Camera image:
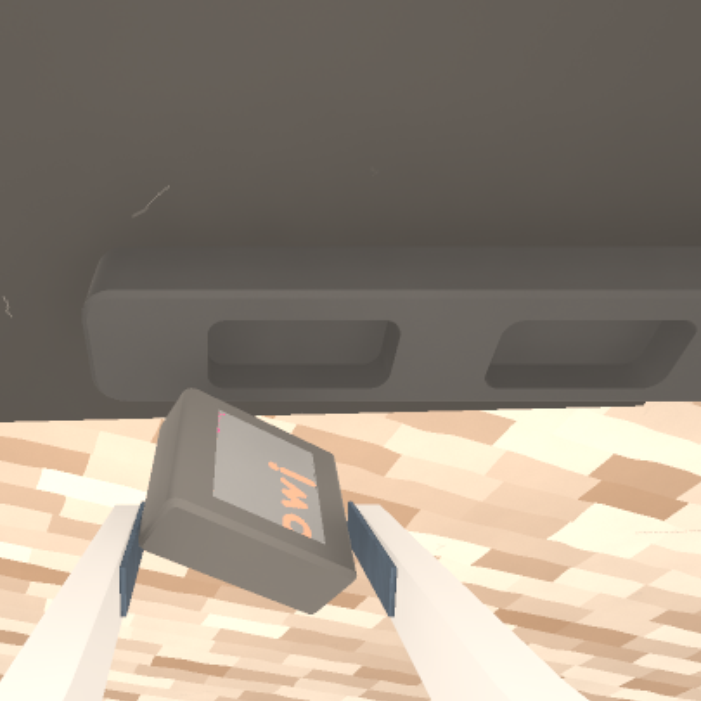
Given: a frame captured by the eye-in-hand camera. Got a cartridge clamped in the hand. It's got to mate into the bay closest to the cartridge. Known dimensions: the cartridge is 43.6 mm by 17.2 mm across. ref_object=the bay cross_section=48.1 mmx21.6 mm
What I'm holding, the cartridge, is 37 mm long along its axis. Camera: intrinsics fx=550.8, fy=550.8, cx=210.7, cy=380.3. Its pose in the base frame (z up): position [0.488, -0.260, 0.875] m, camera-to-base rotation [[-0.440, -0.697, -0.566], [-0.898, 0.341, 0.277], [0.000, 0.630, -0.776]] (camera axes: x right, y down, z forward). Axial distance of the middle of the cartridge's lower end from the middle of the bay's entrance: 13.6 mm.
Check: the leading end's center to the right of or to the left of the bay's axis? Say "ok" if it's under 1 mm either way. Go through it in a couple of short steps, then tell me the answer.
Leading end at (248, 441), bay at (301, 356)
Gap along the axis ≈ 13.6 mm
Pushed straight in, it lands at (245, 406)
Its miss has a component of 61.8 px to the left
Scale that way ≈ 3.79 px/mm
Offset = 61.8 / 3.79 = 16.3 mm
Answer: Left

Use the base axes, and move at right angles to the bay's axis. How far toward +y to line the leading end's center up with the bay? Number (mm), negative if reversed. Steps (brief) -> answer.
Move to the right ≈ 16.3 mm, along [-0.28, -0.96, 0.00]
Move further from the camera ≈ -14.5 mm, along [-0.96, 0.28, 0.00]
y: 16.3 × -0.96 + -14.5 × 0.28 = -19.7 mm
Answer: -19.7

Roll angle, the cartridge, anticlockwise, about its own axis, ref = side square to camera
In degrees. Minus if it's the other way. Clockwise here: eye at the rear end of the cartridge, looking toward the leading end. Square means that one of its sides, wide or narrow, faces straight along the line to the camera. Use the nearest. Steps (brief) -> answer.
Across its leading end, its midline runs from (176, 408) to (314, 472)
Square to the camera, that would run from (168, 441) to (329, 441)
So it's rolled about 31° clockwise
Answer: -31

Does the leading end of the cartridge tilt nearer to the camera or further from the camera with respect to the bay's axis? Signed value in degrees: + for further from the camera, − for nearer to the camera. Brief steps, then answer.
If it were straight, the cartridge would be seen about 45° from end-on
It's seen about 41° from end-on
Its rear end leans 45 - 41 = 4° nearer to the camera, so its leading end points further from the camera
Answer: 4

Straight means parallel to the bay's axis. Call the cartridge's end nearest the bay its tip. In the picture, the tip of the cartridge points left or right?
right

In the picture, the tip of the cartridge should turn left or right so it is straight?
left

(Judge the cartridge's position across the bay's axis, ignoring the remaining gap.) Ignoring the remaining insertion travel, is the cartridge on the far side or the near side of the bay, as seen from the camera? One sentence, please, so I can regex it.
It is on the far side.

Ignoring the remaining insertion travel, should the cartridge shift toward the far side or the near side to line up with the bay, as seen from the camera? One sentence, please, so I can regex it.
It should shift toward the near side.

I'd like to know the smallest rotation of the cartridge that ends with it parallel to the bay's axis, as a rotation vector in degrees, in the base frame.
[1, -5, 0]

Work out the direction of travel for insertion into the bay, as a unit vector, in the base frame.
[0.00, 0.00, -1.00]

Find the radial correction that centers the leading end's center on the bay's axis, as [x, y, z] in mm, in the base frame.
[9.4, -19.7, 0.0]

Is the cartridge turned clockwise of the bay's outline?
Yes.

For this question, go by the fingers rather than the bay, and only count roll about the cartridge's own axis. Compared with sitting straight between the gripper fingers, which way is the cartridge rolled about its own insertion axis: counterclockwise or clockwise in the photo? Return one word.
clockwise

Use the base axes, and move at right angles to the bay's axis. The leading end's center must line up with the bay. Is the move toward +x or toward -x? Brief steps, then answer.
Move to the right ≈ 16.3 mm, along [-0.28, -0.96, 0.00]
Move further from the camera ≈ -14.5 mm, along [-0.96, 0.28, 0.00]
x: 16.3 × -0.28 + -14.5 × -0.96 = 9.4 mm
Answer: +x
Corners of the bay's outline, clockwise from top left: (206, 320), (404, 320), (386, 388), (207, 388)
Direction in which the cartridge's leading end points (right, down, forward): [0.05, -0.57, 0.82]
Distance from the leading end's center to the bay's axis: 21.8 mm
